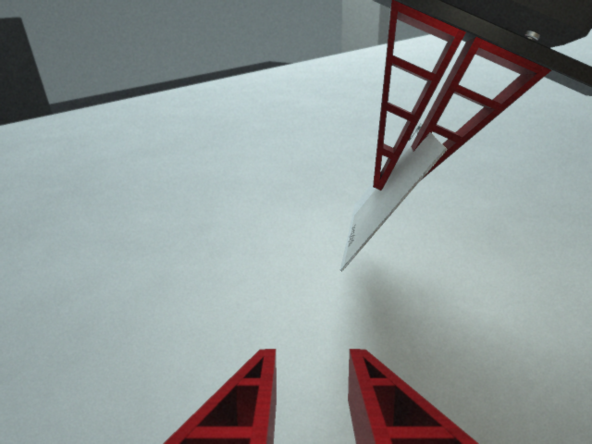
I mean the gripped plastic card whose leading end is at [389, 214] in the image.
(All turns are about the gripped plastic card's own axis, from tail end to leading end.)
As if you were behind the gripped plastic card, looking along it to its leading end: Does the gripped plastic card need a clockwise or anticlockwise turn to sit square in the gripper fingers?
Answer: Clockwise
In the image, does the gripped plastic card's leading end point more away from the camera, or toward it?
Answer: Toward
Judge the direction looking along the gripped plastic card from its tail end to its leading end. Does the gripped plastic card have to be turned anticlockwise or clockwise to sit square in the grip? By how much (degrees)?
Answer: Clockwise, 12°
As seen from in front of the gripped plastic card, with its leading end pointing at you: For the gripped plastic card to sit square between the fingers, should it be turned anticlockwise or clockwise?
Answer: Anticlockwise
